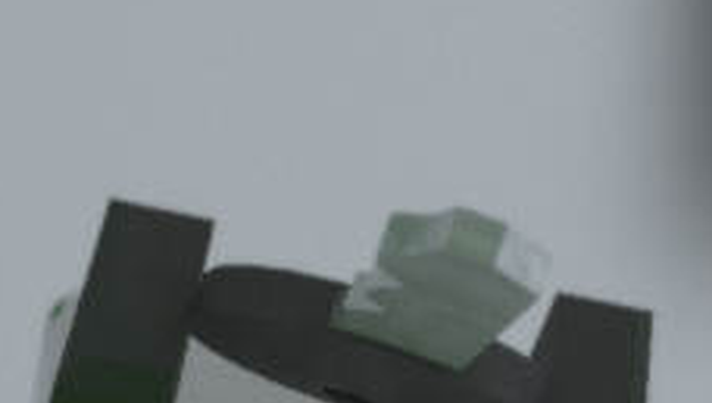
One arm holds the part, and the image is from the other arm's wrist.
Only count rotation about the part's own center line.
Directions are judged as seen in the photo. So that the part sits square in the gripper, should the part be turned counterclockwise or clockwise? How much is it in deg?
8° counterclockwise

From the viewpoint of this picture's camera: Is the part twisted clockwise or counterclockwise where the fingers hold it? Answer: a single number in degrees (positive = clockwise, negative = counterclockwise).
8

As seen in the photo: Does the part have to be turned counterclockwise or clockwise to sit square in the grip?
Counterclockwise

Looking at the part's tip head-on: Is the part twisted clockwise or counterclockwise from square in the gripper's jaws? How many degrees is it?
8° clockwise
